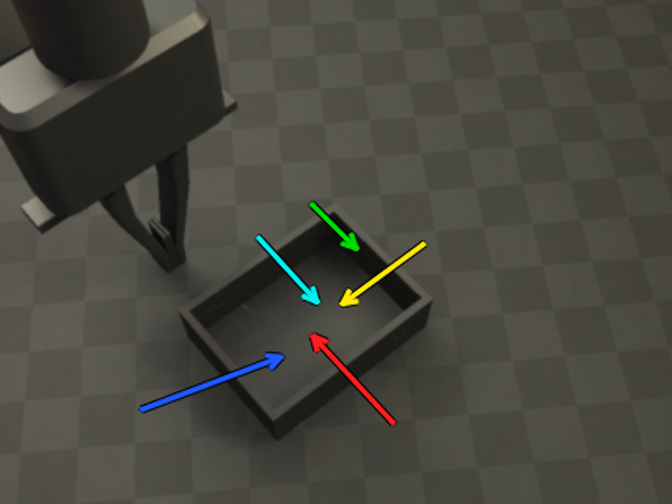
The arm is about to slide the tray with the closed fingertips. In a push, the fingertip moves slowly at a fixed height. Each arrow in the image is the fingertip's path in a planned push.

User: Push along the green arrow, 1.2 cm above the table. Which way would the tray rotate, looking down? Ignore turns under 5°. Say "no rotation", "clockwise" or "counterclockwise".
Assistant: clockwise
